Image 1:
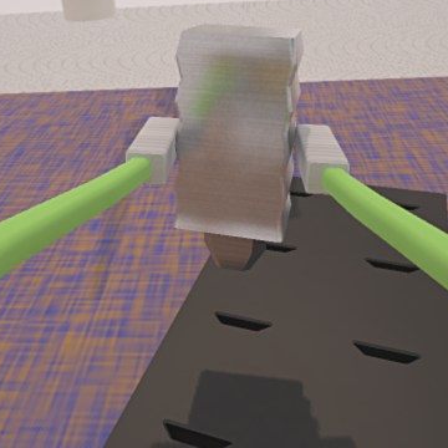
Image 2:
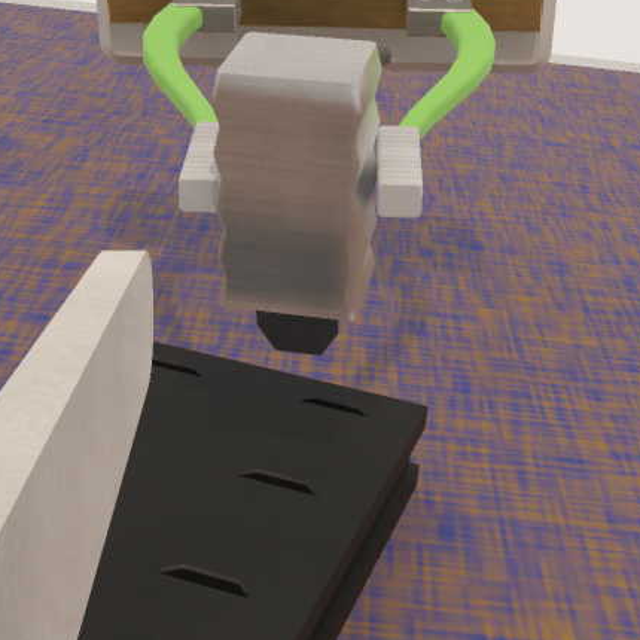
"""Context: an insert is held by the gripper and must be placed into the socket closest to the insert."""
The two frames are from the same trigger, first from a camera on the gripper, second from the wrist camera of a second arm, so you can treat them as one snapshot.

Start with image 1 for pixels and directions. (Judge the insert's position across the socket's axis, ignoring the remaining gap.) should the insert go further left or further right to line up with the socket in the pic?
further right
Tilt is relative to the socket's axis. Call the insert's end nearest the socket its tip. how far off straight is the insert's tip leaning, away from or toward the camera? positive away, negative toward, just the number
-8°
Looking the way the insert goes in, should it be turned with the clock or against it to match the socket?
With it
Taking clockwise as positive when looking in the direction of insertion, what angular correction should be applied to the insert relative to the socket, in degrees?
7°
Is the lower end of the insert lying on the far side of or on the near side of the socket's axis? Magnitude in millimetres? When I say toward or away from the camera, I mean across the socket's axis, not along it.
7.5 mm to the near side
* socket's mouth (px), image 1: (241, 322)
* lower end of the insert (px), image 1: (232, 268)
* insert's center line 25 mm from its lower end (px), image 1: (236, 184)
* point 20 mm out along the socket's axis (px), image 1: (238, 271)
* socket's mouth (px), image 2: (278, 480)
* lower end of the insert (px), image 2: (299, 350)
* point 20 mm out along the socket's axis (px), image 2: (287, 396)
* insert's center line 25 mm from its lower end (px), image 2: (299, 246)
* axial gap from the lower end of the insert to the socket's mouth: 27.3 mm
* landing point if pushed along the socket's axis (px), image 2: (287, 463)
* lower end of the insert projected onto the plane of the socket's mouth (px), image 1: (236, 340)
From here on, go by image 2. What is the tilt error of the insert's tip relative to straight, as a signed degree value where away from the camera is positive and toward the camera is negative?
+8°
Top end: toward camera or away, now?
toward
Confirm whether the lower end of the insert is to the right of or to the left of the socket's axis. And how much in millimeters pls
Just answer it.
1.4 mm right
